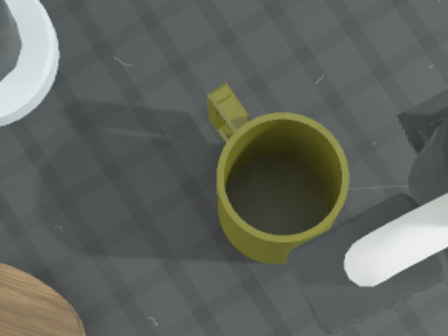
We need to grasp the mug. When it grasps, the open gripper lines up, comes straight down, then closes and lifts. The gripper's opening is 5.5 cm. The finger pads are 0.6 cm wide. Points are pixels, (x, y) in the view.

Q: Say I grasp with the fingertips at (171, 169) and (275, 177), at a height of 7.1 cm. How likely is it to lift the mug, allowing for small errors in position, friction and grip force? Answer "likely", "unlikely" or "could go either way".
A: likely
